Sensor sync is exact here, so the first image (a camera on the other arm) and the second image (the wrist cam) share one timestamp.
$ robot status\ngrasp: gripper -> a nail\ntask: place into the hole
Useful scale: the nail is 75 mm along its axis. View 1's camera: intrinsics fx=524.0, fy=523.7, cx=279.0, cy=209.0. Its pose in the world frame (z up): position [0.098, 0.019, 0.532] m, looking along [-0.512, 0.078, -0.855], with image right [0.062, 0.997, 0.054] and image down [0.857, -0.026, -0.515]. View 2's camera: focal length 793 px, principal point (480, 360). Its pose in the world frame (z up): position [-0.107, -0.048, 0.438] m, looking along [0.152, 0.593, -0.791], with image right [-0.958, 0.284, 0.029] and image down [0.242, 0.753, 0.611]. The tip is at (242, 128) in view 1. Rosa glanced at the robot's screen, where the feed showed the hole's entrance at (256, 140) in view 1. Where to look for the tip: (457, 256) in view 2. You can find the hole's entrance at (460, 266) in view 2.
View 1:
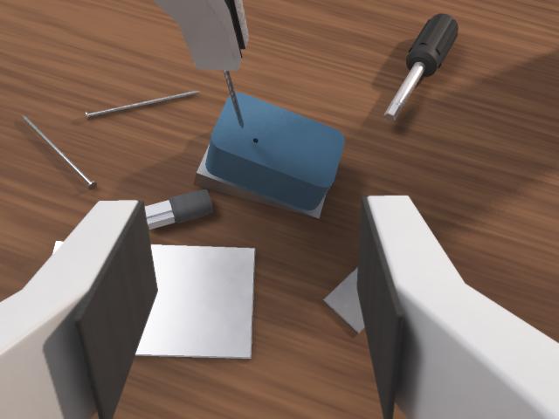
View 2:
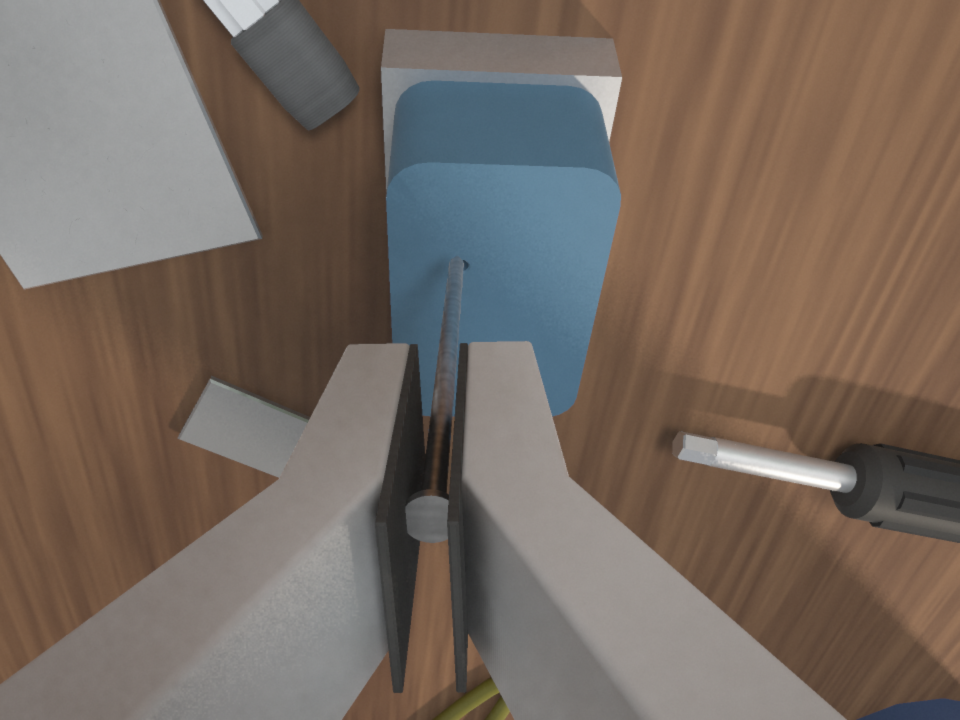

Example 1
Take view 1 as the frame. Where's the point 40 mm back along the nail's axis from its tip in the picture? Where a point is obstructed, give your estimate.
(227, 74)
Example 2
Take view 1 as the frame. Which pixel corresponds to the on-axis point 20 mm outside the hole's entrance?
(263, 118)
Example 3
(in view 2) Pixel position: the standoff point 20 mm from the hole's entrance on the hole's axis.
(461, 341)
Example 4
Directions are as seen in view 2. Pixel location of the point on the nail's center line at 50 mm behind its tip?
(443, 394)
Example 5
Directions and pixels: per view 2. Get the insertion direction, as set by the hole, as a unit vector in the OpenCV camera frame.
[-0.02, -0.75, 0.66]
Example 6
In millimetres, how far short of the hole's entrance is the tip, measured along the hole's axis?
7.1 mm
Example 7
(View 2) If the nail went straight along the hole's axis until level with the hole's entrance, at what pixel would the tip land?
(457, 231)
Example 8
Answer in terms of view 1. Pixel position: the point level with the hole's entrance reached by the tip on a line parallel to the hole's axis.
(240, 136)
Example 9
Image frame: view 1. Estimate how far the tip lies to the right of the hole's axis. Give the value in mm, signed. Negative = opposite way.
-8.8
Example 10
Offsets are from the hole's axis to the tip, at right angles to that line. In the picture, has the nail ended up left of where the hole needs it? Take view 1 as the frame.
Yes
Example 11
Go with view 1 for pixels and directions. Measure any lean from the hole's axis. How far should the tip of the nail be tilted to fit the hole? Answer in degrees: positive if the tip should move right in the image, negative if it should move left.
-20.9°
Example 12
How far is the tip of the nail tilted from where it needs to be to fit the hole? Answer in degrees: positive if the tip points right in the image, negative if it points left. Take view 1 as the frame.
+20.9°
